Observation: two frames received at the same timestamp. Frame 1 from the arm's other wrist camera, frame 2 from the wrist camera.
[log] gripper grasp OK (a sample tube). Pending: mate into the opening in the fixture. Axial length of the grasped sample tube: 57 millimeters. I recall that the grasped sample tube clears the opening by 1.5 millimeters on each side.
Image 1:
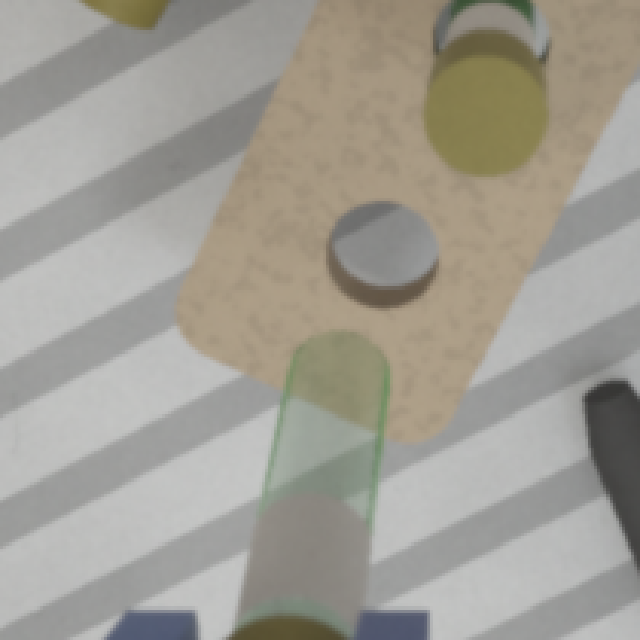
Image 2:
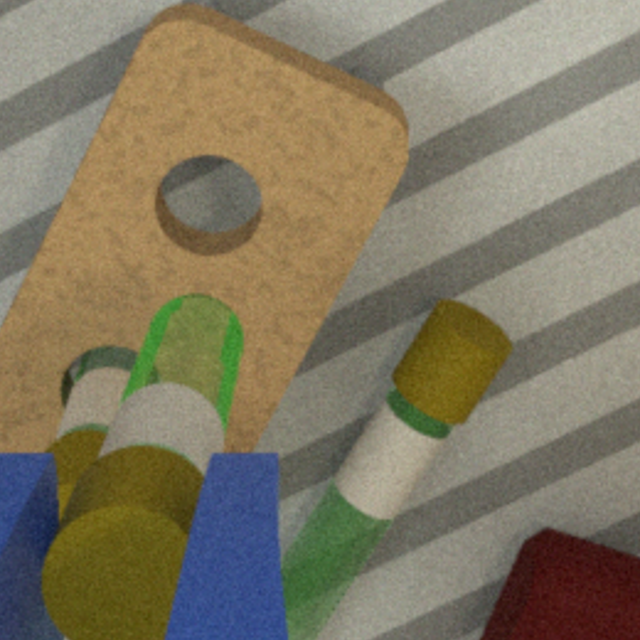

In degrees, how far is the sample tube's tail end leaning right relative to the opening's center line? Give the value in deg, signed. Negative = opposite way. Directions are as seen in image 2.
-2

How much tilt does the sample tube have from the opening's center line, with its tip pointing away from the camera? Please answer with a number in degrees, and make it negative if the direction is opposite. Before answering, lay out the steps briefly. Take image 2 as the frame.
If it were straight, the sample tube would be seen about 26° from end-on
It's seen about 18° from end-on
Its tail end leans 26 - 18 = 8° towards the camera, so its tip points away from the camera
Answer: 8

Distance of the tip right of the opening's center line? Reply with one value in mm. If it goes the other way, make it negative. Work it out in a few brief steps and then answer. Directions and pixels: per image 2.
Tip at [196, 338], opening at [208, 205]
Gap along the axis ≈ 35.2 mm
Pushed straight in, it lands at [222, 208]
Its miss has a component of 13.8 px right
Scale that way ≈ 8.35 px/mm
Offset = 13.8 / 8.35 = 1.7 mm
Answer: 1.7
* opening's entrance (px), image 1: [382, 255]
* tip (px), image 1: [340, 370]
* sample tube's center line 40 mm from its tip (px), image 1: [297, 632]
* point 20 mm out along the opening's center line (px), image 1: [369, 318]
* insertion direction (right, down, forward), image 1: [0.00, -0.28, 0.96]
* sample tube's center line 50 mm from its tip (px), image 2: [136, 542]
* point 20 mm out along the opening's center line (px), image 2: [193, 274]
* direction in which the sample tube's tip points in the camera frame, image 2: [0.00, -0.14, 0.99]
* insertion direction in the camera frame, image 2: [0.00, -0.28, 0.96]
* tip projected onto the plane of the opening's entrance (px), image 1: [368, 252]
